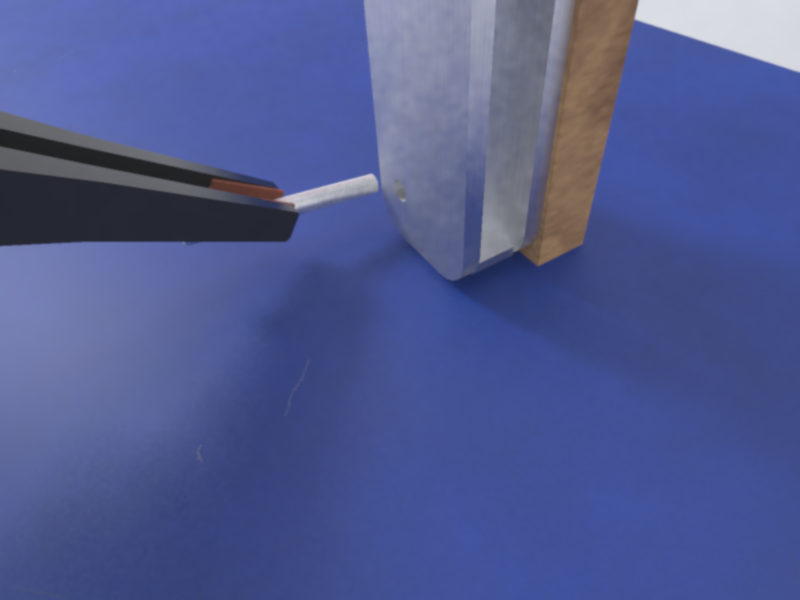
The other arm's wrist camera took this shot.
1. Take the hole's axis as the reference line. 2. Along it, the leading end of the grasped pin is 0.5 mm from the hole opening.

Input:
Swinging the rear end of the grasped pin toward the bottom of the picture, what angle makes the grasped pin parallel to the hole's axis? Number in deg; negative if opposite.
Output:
5.3

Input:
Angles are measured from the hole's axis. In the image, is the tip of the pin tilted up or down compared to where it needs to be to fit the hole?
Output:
down

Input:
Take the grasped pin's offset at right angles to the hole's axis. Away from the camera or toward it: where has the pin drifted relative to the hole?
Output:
Away from it

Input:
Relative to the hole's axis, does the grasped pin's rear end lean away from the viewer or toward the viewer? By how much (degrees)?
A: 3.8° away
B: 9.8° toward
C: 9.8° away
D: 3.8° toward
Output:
D

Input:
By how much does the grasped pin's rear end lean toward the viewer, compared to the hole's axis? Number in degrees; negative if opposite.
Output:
3.8

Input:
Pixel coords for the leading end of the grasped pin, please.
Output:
(374, 183)

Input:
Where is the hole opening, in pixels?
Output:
(400, 190)

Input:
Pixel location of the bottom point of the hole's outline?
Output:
(404, 201)

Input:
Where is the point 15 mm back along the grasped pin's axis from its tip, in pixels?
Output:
(329, 195)

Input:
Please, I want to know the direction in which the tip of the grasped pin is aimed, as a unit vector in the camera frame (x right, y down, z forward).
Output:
[0.85, -0.32, 0.41]

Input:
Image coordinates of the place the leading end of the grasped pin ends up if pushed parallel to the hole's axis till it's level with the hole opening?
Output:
(375, 182)

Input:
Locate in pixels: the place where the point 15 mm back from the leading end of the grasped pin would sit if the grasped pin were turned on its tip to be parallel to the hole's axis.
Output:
(330, 200)
